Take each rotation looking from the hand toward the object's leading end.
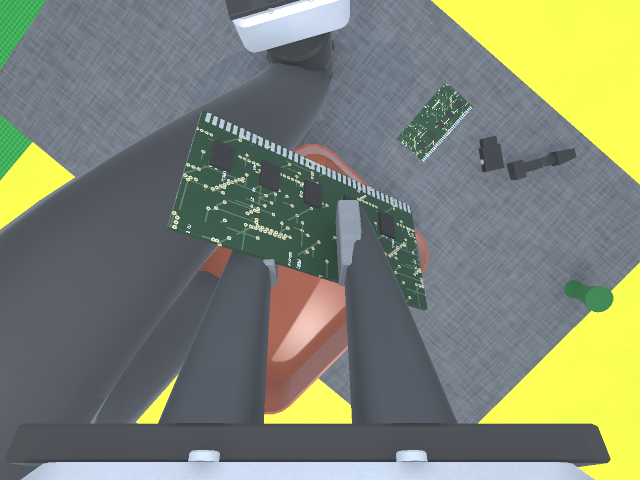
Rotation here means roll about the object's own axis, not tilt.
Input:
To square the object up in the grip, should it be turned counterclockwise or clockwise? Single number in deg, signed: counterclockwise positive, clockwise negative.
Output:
31
